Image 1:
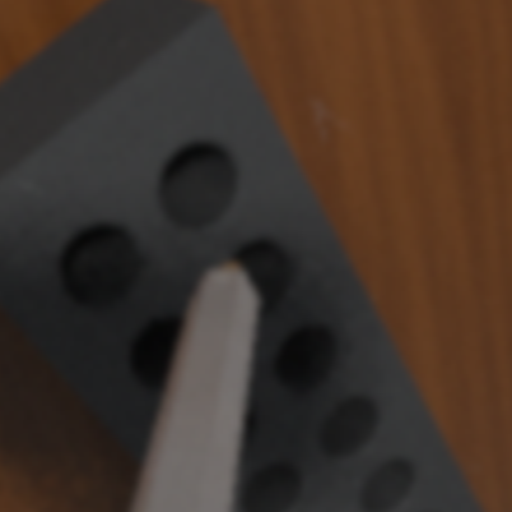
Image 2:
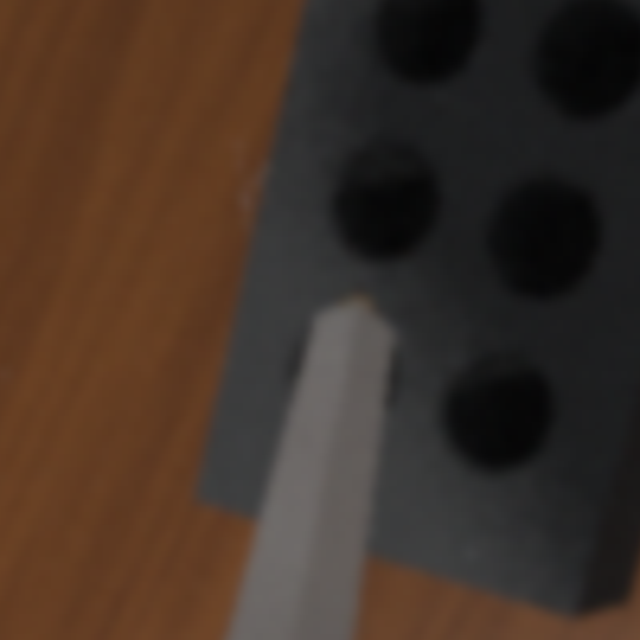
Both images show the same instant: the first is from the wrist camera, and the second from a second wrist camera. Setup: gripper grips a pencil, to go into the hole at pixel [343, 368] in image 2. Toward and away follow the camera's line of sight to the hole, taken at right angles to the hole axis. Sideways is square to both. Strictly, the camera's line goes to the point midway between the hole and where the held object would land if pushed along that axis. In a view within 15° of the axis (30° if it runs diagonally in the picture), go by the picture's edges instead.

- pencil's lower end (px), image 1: [232, 262]
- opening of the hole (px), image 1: [201, 188]
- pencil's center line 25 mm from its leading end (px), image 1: [223, 309]
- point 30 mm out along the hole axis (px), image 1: [281, 242]
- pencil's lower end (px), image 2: [361, 296]
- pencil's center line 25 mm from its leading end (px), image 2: [348, 360]
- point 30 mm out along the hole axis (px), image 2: [243, 347]
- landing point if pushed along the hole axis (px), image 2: [389, 305]
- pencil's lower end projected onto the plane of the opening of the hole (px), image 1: [209, 244]
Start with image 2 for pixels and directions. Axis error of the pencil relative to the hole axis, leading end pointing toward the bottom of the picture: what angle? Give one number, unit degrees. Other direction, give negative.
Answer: -18.7
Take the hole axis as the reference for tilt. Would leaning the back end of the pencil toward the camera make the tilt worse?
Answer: Yes
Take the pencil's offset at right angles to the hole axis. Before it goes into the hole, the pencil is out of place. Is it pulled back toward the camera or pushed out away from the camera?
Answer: Pulled back
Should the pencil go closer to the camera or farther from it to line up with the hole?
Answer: Farther
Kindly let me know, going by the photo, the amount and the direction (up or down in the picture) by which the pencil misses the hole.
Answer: Up, 9.8 mm
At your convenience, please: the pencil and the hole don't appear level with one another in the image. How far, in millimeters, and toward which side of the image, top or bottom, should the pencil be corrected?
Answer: Toward the bottom, 9.8 mm
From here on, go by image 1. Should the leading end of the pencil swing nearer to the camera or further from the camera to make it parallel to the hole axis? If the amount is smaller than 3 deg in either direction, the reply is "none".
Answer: nearer
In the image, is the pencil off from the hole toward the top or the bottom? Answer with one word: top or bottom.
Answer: bottom
